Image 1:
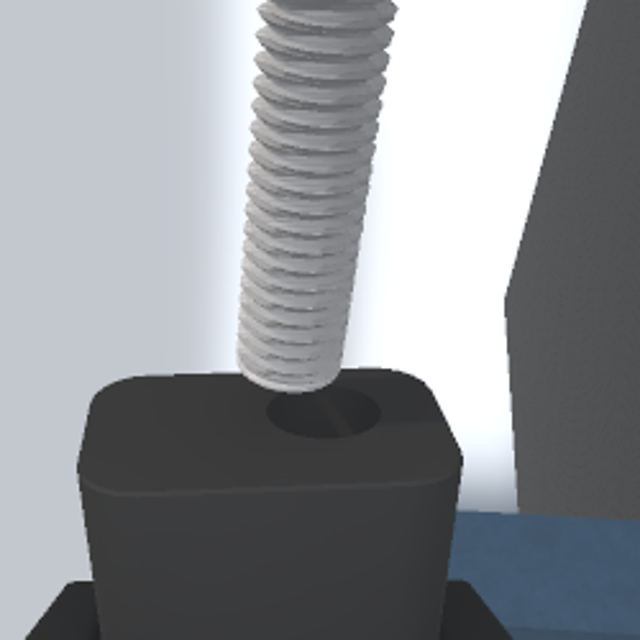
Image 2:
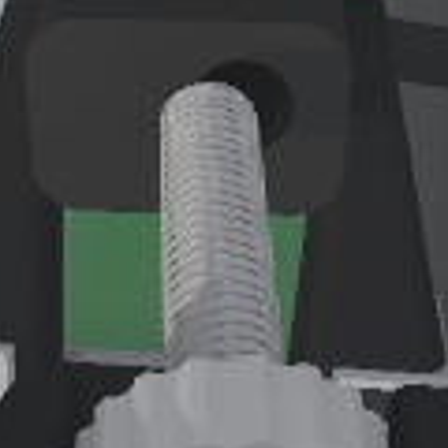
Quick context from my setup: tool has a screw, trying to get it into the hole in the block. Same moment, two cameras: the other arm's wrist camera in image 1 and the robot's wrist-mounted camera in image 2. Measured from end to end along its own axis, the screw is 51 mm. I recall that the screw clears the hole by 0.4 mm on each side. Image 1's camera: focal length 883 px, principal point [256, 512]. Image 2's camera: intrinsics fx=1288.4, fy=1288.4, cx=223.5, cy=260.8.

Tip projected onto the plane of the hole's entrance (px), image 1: [287, 408]
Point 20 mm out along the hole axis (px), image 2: [239, 209]
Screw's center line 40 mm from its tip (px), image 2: [228, 428]
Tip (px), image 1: [288, 364]

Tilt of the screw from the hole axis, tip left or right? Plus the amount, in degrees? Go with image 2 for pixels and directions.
Left, 4°

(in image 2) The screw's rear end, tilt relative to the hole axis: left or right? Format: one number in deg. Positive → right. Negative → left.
4
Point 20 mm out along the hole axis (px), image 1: [331, 192]
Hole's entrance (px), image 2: [241, 107]
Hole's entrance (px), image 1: [323, 410]
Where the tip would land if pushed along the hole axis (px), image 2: [209, 100]

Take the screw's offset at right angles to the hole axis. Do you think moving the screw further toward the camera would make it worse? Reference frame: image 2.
Yes

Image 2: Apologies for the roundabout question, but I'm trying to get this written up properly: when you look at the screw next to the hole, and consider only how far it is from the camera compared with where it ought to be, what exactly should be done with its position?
Move it farther from the camera
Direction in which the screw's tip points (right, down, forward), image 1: [-0.07, 0.74, 0.67]
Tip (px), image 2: [208, 120]

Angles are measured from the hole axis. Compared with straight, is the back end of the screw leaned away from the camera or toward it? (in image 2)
Away from the camera

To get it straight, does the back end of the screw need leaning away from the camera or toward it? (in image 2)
Toward the camera
